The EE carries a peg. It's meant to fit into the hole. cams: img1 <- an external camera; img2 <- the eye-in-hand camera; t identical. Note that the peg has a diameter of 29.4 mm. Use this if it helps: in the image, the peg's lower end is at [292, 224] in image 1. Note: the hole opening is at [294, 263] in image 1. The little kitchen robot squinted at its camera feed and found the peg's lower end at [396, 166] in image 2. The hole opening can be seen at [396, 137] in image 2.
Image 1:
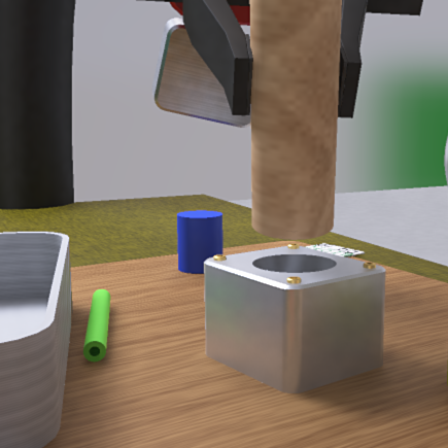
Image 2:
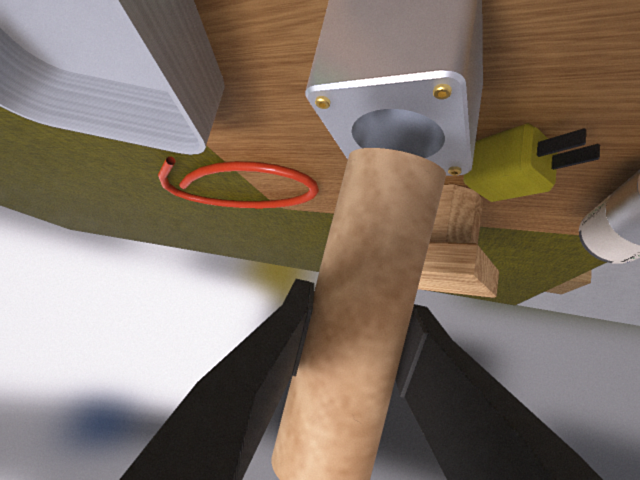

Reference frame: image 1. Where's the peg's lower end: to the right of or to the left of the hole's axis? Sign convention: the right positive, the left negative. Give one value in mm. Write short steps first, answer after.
Tip at [292, 224], hole at [294, 263]
Gap along the axis ≈ 13.0 mm
Pushed straight in, it lands at [292, 259]
Its miss has a component of 1.8 px to the left
Scale that way ≈ 2.79 px/mm
Offset = 1.8 / 2.79 = 0.6 mm
Final answer: -0.6

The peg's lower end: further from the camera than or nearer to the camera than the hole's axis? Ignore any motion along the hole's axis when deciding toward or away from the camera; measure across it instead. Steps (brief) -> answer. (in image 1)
Image 1: tip at [292, 224], hole at [294, 263]
Image 2: tip at [396, 166], hole at [396, 137]
Let g be the gap along the axis, d the offset away from image 1's camera, and s the offset to the right in image 1
s ≈ -0.7 mm
In image 1 it looks 14.0 mm out along the axis: 0.98 g + 0.22 d = 14.0
In image 2 it looks 8.2 mm out along the axis: 0.85 g - 0.49 d + 0.19 s = 8.2
Solving: g = 13.0 mm, d = 5.6 mm
Final answer: Further

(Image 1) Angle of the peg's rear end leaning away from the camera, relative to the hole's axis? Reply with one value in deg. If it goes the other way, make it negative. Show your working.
If it were straight, the peg would be seen about 80° from end-on
It's seen about 69° from end-on
Its rear end leans 80 - 69 = 11° nearer to the camera, so its tip points further from the camera
Final answer: -11

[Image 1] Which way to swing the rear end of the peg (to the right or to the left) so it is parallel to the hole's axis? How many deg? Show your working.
Tip at [292, 224]
50 mm back along its center line: [294, 84]
If it were straight, that would be at [293, 82]
The difference has a component of 1.3 px to the right
At about 2.94 px/mm, that's 1.3 / 2.94 = 0.4 mm
Its rear end leans asin(0.4 / 50) = 0° that way
Final answer: 0°
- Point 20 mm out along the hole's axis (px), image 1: [294, 207]
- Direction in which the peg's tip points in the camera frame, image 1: [-0.04, 0.92, 0.38]
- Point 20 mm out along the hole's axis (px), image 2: [386, 194]
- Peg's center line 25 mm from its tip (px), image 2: [375, 247]
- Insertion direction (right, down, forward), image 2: [0.21, -0.95, 0.22]
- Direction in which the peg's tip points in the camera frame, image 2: [0.25, -0.97, 0.02]
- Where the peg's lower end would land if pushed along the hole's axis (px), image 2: [403, 128]
